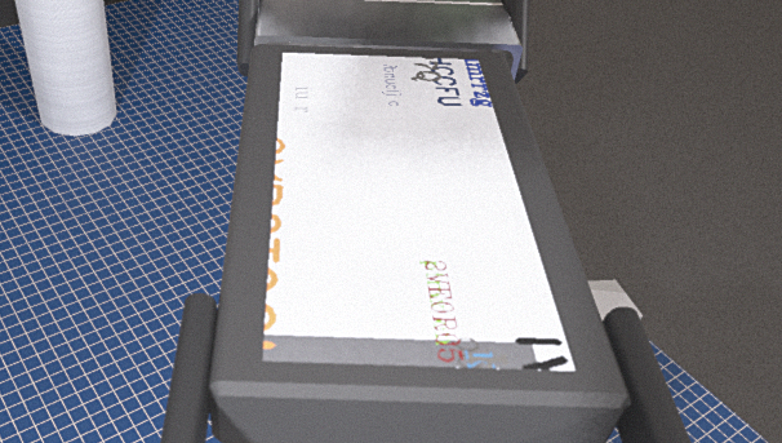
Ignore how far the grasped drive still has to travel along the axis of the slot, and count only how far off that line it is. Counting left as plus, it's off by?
2.0 mm
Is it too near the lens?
Yes
